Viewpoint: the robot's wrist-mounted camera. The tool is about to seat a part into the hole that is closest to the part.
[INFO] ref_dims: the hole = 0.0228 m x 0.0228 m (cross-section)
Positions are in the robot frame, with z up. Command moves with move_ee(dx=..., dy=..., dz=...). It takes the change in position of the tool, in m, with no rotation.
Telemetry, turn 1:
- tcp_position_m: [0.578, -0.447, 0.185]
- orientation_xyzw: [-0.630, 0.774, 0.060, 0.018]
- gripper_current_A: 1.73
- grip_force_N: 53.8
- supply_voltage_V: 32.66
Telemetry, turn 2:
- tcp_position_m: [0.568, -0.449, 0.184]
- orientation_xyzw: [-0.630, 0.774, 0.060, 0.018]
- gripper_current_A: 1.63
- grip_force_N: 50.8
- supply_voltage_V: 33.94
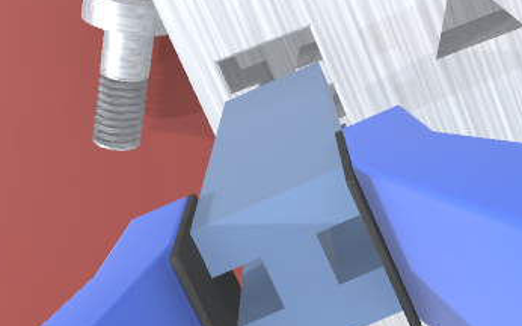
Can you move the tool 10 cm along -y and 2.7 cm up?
move_ee(dx=0.000, dy=-0.100, dz=0.027)
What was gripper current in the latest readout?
1.63 A
